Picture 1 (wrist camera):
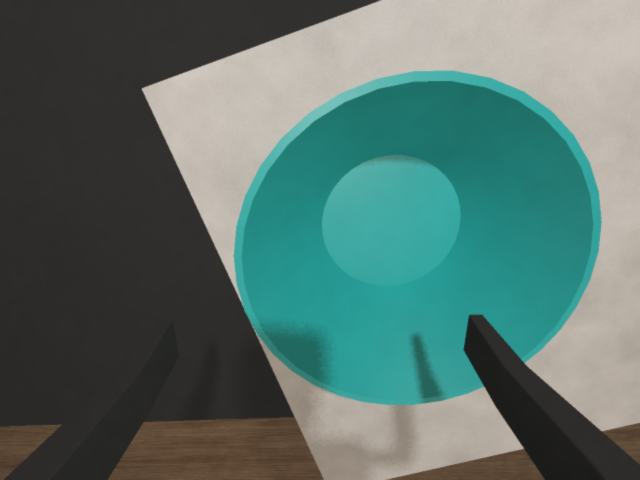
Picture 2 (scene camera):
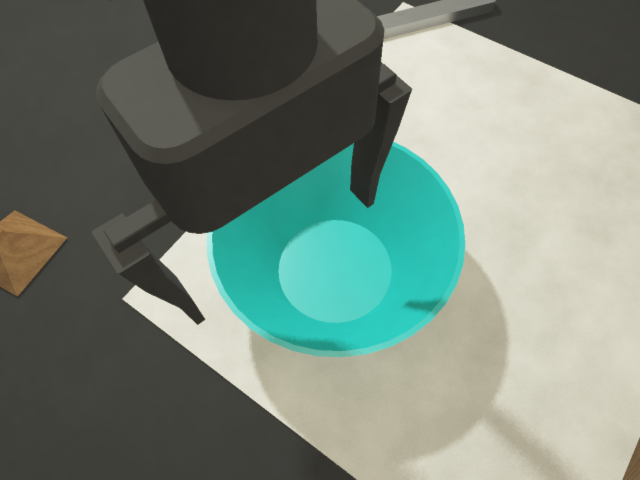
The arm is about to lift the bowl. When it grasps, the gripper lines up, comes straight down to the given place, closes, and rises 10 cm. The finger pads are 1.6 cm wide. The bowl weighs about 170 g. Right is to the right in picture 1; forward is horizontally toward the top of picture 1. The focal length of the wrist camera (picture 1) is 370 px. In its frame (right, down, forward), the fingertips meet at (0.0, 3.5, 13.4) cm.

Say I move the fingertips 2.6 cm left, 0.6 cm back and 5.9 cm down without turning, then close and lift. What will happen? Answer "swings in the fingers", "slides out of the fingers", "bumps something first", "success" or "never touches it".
swings in the fingers

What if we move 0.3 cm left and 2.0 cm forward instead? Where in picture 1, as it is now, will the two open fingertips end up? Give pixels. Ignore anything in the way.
(157, 291) and (464, 285)

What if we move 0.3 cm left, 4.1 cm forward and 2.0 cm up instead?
(115, 260) and (505, 253)

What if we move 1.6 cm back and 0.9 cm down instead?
(189, 358) and (451, 353)

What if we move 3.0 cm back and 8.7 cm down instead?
(233, 289) and (405, 286)

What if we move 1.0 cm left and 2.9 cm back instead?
(161, 399) and (430, 394)

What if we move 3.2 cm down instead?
(201, 293) and (438, 288)
